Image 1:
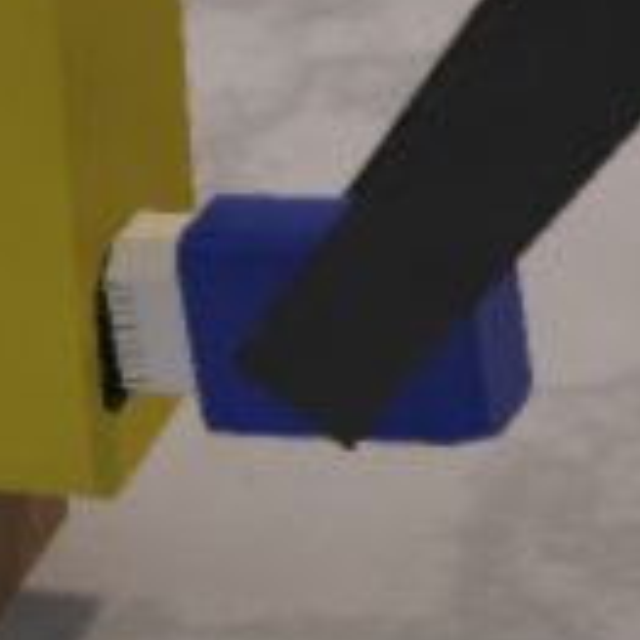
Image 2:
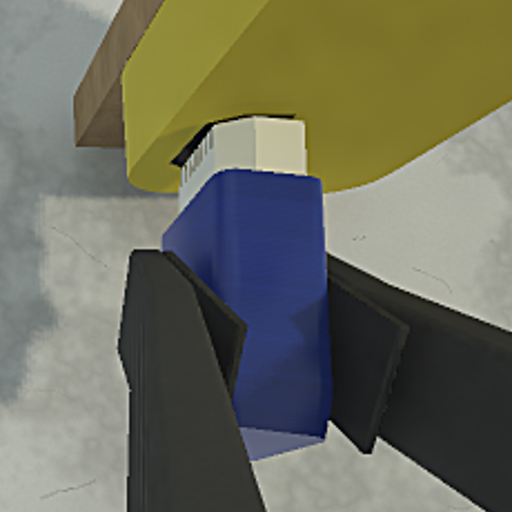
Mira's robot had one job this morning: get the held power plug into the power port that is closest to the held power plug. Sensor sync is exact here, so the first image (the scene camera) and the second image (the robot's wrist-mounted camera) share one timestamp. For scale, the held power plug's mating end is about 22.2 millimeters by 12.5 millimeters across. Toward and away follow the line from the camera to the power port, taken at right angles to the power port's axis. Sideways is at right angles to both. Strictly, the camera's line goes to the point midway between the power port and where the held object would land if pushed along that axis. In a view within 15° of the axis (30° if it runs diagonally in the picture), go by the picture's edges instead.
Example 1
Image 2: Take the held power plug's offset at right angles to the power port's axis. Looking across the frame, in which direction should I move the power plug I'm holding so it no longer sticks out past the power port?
To the left.
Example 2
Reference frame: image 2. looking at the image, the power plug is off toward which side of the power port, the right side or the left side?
the right side
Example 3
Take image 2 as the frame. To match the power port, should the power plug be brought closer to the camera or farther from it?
Farther
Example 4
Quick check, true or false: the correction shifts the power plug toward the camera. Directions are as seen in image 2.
False
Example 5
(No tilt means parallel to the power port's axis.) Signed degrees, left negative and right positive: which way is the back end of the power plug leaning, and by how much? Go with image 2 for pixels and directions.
-4°
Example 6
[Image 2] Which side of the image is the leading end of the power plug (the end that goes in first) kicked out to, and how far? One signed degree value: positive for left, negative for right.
-4°
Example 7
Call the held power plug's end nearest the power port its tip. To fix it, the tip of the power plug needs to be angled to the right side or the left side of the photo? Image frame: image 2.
It needs to be angled to the left side.
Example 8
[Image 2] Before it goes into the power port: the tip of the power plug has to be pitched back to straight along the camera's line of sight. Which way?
Toward the lens
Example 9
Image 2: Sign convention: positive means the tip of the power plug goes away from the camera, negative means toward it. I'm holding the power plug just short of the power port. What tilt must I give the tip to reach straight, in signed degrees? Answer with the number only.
-7
